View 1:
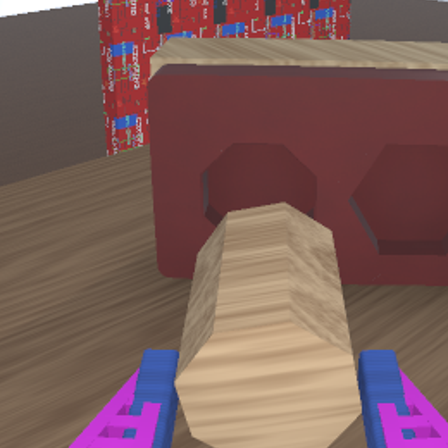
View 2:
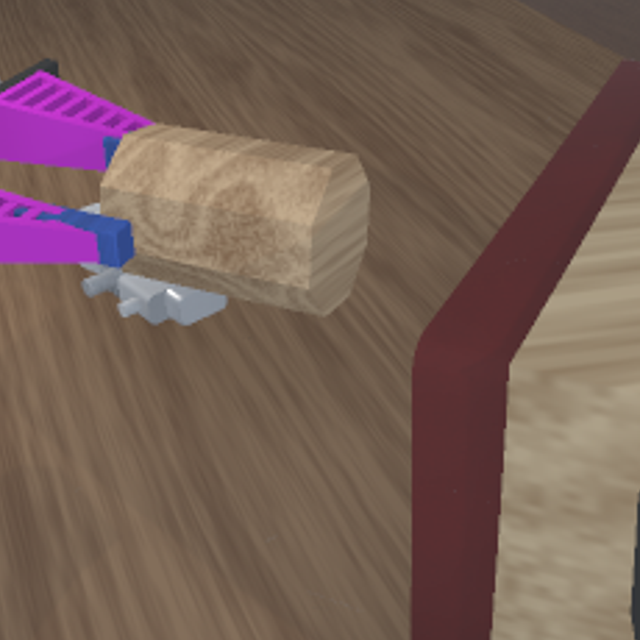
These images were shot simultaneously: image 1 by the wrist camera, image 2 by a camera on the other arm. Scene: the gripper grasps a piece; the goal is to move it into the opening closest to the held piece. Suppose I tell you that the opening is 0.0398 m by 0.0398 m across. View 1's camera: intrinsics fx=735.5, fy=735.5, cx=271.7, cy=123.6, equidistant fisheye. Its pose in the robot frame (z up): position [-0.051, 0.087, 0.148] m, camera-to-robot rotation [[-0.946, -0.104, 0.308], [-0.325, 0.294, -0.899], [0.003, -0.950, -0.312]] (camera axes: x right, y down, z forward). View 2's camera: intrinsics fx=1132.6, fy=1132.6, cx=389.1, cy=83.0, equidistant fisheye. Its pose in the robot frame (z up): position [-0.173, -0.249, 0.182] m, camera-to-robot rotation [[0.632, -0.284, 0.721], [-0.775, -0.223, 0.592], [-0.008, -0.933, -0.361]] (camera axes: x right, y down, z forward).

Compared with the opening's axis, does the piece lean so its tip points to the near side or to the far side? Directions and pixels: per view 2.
Far side

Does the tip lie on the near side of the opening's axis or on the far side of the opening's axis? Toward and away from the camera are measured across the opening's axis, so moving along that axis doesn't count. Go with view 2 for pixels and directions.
Near side

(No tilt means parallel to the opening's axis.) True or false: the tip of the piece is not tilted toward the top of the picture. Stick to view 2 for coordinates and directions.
False

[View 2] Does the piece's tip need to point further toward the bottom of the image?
Yes
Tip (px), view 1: (269, 267)
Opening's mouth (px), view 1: (258, 198)
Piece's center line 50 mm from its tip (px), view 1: (269, 375)
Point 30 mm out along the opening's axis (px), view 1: (250, 236)
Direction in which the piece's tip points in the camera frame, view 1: [0.00, -0.31, 0.95]
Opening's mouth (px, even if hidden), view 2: (575, 281)
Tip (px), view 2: (341, 235)
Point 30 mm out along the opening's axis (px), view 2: (457, 258)
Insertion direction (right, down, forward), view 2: [0.91, 0.14, -0.38]
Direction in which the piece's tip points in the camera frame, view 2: [0.94, 0.12, -0.32]
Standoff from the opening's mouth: 57.7 mm
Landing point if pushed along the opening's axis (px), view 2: (567, 282)
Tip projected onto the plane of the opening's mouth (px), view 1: (280, 187)
